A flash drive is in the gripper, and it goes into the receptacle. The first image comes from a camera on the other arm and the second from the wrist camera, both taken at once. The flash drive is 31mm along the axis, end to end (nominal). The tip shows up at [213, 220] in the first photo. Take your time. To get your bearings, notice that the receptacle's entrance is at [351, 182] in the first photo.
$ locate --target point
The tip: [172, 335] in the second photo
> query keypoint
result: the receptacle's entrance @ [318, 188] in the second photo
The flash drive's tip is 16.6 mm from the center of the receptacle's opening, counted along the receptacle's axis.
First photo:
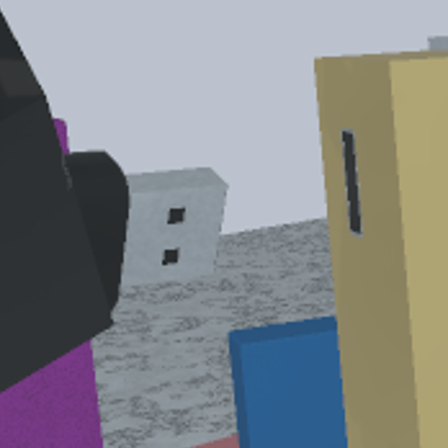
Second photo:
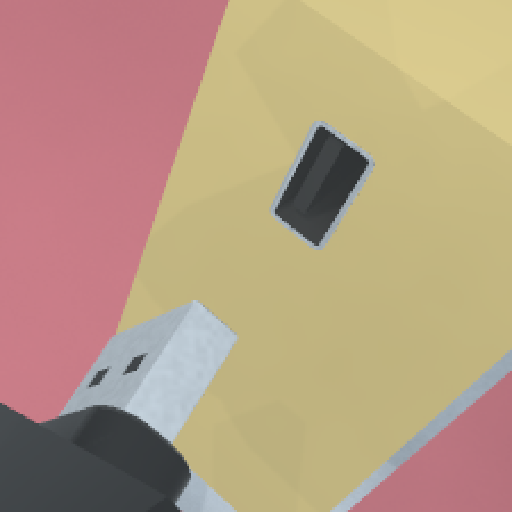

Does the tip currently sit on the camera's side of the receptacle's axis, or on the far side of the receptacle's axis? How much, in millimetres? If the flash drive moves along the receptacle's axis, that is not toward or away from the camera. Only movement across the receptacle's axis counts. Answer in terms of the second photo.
Far side, 2 mm

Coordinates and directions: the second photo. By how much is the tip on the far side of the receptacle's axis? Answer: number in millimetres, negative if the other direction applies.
2

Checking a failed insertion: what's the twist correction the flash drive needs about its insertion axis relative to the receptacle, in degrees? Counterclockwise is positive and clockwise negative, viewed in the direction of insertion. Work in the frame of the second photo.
25°

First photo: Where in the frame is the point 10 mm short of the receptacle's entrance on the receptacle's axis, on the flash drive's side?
[268, 191]

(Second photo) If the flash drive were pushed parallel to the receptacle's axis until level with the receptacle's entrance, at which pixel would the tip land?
[316, 212]

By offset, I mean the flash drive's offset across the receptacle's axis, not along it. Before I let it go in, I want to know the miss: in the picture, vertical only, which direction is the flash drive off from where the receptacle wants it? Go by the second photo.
Down

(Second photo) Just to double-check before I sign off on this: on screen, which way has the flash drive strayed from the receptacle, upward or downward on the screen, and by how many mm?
Downward, 1 mm

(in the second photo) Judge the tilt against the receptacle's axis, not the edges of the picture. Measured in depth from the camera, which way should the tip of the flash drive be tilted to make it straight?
Toward the camera

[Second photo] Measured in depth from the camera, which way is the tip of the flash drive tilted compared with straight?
Away from the camera

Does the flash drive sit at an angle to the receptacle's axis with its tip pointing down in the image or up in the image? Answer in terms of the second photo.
Up

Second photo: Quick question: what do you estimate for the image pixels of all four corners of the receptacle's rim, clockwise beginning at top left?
[319, 123], [371, 160], [317, 247], [273, 212]

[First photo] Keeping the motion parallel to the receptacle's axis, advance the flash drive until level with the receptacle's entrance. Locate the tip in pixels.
[355, 203]

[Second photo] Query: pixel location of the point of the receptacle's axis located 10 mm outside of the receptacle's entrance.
[231, 263]

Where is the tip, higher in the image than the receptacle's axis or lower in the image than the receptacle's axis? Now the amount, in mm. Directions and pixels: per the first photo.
Lower, 3 mm

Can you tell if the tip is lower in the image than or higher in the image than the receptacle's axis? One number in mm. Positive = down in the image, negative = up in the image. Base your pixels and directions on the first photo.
3
